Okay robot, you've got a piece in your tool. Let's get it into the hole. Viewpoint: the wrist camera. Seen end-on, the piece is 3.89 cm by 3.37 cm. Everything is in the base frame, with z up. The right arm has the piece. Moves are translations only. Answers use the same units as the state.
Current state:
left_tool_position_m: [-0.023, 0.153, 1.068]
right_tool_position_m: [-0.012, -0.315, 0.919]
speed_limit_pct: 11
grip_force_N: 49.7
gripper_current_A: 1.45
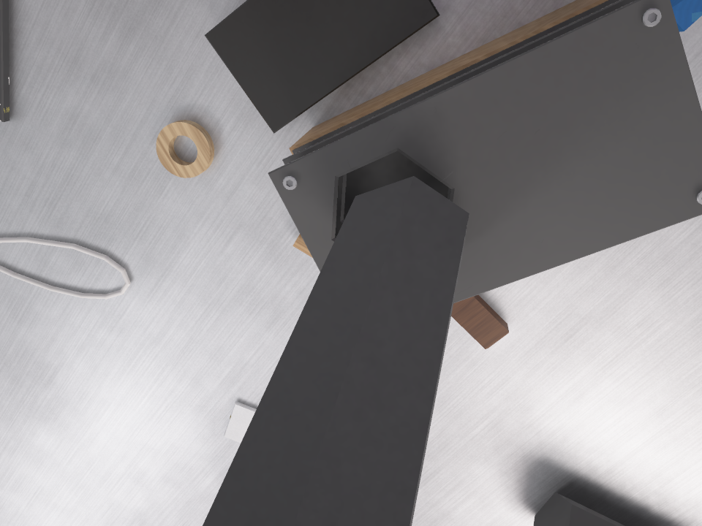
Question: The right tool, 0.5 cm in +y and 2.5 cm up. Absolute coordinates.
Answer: [-0.012, -0.310, 0.944]
